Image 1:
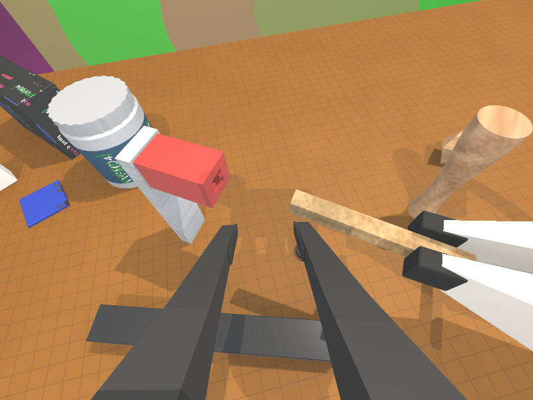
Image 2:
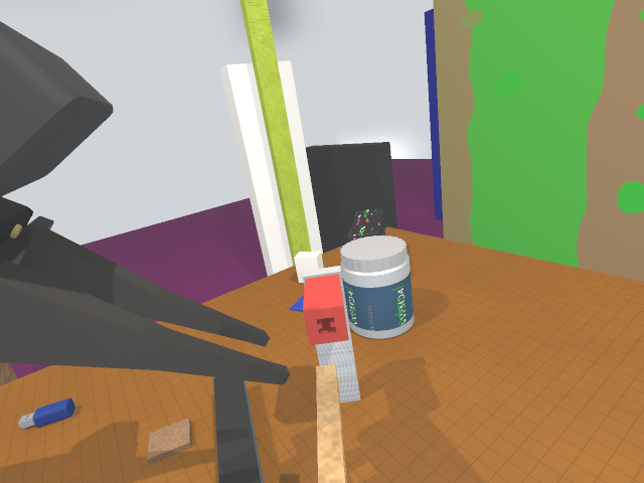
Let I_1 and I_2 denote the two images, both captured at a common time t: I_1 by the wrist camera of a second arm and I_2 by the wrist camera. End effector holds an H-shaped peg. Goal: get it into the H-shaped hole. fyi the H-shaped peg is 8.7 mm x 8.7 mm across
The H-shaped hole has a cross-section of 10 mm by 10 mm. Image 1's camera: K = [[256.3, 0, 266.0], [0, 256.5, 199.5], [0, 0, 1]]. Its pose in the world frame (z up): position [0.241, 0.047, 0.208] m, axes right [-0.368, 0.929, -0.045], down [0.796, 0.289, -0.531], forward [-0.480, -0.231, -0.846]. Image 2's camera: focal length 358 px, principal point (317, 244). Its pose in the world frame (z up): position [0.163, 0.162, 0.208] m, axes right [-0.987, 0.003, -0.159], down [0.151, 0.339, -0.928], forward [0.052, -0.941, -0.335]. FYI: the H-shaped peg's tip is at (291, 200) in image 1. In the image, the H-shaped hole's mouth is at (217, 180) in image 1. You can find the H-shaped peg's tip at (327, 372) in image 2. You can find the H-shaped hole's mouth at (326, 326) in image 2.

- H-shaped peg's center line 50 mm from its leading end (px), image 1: (391, 237)
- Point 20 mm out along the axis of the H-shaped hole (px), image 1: (251, 191)
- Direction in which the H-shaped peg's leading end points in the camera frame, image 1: [-0.93, -0.35, 0.14]
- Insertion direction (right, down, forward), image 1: [-0.93, -0.29, 0.23]
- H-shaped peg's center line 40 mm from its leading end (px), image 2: (331, 459)
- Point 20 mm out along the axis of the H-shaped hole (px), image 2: (327, 347)
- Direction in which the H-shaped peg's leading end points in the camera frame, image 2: [-0.02, -0.44, 0.90]
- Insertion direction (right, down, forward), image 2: [0.00, -0.34, 0.94]
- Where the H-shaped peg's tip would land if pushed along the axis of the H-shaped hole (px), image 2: (325, 321)
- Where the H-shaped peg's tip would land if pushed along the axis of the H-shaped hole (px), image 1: (216, 177)
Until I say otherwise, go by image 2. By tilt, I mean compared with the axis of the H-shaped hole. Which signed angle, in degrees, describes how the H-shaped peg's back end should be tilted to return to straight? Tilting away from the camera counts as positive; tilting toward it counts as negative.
-6°
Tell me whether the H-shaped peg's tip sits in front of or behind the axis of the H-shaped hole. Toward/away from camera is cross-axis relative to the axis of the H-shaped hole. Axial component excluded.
In front
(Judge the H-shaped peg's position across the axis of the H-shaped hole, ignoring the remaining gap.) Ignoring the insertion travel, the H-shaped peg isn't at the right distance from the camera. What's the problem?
It's too close to the camera.
